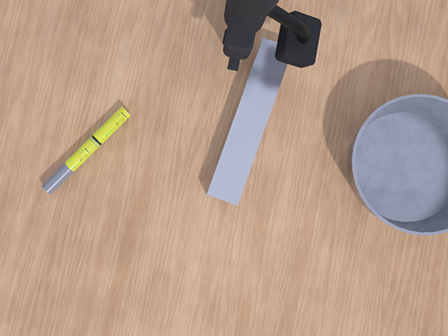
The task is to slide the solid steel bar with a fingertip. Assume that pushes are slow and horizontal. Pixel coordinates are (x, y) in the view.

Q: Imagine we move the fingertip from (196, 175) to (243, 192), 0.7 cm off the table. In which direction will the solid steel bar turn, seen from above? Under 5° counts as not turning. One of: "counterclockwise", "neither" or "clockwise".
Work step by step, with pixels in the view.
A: In the view, it goes mostly right.
The center of mass is at (249, 121).
The push's line passes below the center of mass.
Pushing right, below the center of mass, turns it counterclockwise.
Answer: counterclockwise
